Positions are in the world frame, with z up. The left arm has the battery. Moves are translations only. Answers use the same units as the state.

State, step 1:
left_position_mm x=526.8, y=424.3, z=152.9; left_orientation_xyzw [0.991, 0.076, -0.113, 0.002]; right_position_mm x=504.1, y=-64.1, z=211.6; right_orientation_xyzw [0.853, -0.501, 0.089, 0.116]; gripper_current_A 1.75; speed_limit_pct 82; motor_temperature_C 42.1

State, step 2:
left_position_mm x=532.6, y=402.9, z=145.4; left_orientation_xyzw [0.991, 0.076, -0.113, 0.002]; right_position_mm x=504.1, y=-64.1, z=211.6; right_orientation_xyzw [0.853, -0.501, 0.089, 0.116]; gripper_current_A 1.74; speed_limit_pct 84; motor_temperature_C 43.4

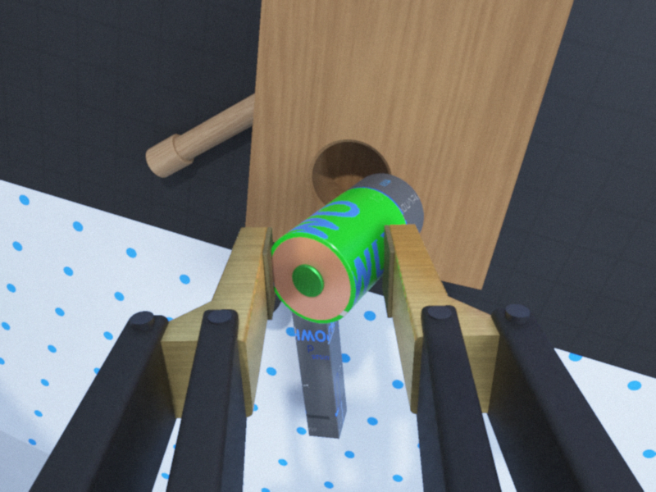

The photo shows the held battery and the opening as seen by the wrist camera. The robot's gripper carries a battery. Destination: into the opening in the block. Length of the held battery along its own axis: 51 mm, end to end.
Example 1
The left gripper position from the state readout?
x=532.6, y=402.9, z=145.4
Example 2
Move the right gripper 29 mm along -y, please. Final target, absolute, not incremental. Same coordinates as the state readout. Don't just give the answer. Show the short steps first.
Now at x=504.1, y=-64.1, z=211.6
Move by x=0.0, y=-29.0, z=0.0
x: 504.1 + 0.0 = 504.1
y: -64.1 - 29.0 = -93.1
z: 211.6 + 0.0 = 211.6
Answer: x=504.1, y=-93.1, z=211.6
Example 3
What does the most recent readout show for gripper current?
1.74 A
